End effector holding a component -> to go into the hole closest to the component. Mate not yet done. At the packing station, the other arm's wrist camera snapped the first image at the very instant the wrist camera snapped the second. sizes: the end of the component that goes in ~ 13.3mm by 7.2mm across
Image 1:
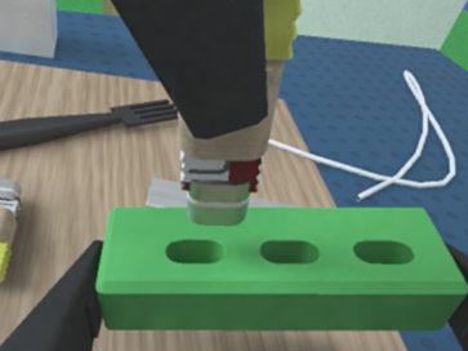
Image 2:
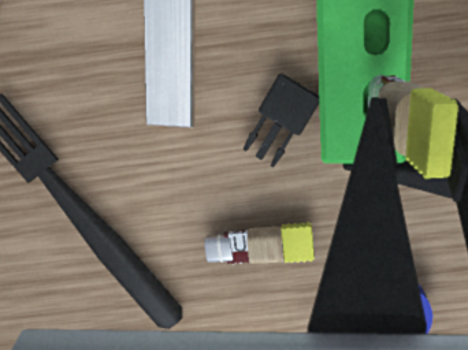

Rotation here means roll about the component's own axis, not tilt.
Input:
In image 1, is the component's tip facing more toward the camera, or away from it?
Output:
Away
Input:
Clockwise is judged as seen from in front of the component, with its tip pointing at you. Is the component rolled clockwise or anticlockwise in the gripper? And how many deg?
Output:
0°
